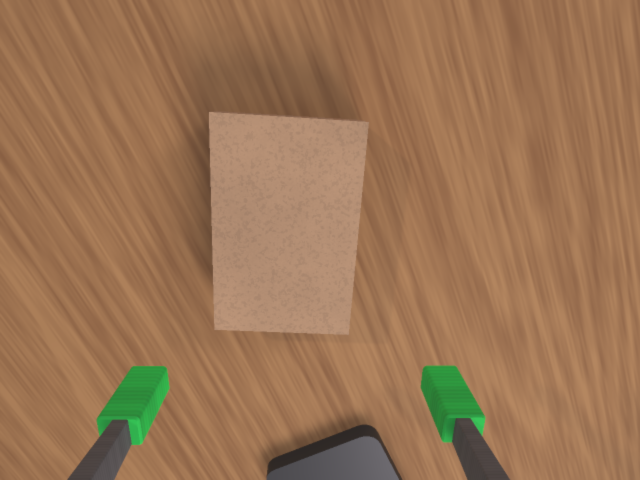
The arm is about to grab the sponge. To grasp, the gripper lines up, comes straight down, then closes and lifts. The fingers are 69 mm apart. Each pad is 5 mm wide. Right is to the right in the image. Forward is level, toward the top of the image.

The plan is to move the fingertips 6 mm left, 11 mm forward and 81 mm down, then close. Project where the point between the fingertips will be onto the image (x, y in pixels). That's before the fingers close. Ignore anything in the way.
(287, 242)

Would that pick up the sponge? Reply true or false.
true

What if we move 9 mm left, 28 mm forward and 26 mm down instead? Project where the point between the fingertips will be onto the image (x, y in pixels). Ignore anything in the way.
(266, 250)

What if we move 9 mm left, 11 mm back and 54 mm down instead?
(278, 316)
